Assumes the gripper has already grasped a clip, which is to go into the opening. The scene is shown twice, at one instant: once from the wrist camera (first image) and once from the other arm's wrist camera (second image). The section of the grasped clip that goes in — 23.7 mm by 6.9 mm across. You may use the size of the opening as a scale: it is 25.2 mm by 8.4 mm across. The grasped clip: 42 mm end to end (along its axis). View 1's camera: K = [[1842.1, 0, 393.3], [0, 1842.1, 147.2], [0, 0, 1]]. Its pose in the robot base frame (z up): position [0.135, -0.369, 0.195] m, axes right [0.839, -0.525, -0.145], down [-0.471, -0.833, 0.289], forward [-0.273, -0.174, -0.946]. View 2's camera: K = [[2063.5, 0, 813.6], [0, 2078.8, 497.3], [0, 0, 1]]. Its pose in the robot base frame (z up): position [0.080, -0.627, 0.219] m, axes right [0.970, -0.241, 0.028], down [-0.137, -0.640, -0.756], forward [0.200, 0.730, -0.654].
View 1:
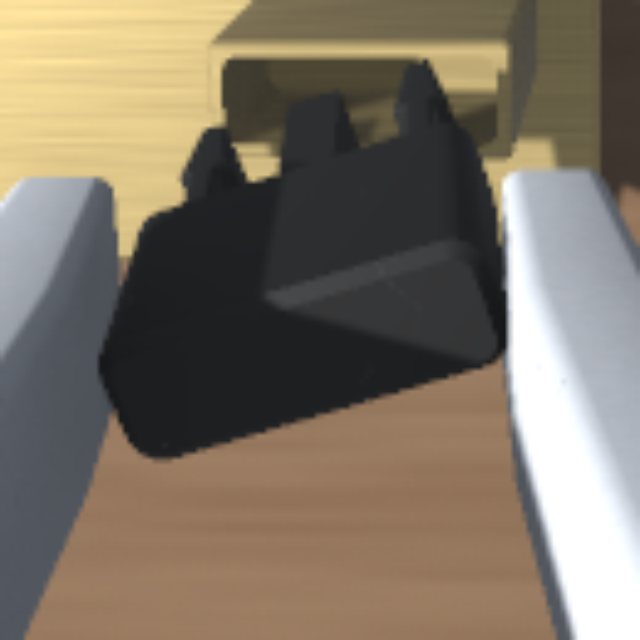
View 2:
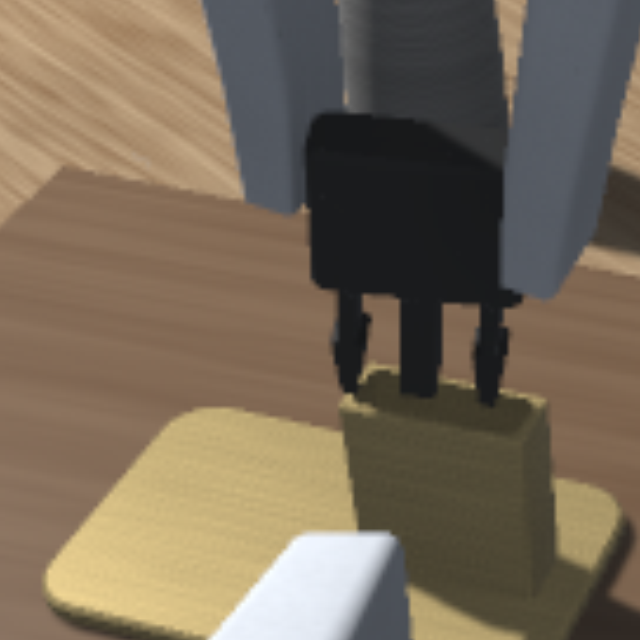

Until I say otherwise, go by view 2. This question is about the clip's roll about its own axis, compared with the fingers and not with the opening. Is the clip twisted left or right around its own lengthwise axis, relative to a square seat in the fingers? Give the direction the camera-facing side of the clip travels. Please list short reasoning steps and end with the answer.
Across its tip, its midline runs from (344, 374) to (498, 389)
Square in the fingers, that would run from (351, 358) to (492, 405)
So it's rolled about 18° right
Final answer: Right

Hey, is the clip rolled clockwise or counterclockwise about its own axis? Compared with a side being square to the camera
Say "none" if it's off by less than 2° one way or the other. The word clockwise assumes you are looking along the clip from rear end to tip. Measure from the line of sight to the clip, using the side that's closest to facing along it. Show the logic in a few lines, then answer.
Across its tip, its midline runs from (344, 374) to (498, 389)
Square to the camera, that would run from (343, 381) to (498, 382)
So it's rolled about 8° clockwise
Final answer: Clockwise

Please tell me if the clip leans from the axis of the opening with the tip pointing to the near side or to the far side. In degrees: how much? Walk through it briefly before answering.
If it were straight, the clip would be seen about 53° from end-on
It's seen about 45° from end-on
Its rear end leans 53 - 45 = 8° to the near side, so its tip points to the far side
Final answer: Far side, 8°

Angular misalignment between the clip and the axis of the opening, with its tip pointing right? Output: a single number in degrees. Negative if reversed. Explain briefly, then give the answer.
Tip at (421, 381)
30 mm back along its center line: (420, 217)
If it were straight, that would be at (399, 198)
The difference has a component of 18.4 px right
At about 7.84 px/mm, that's 18.4 / 7.84 = 2.3 mm
Its rear end leans asin(2.3 / 30) = 4° that way, so its tip points left
Final answer: -4

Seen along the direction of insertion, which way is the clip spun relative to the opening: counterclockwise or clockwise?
It's spun counterclockwise.
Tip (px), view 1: (327, 129)
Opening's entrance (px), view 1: (358, 101)
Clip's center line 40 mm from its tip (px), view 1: (304, 342)
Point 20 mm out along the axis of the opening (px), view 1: (317, 167)
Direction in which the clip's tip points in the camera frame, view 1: [0.01, -0.37, 0.93]
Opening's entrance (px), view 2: (443, 401)
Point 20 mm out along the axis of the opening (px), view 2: (429, 284)
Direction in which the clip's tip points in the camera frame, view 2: [-0.13, 0.66, 0.74]
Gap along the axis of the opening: 4.1 mm
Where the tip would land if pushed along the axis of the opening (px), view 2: (424, 404)
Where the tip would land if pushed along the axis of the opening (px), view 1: (335, 117)

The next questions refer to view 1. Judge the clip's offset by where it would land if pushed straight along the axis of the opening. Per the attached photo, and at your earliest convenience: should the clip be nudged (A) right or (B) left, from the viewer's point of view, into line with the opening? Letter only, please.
A

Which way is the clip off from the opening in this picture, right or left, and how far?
Left, 2.1 mm

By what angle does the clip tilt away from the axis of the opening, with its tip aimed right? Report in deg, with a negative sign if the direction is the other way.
-8
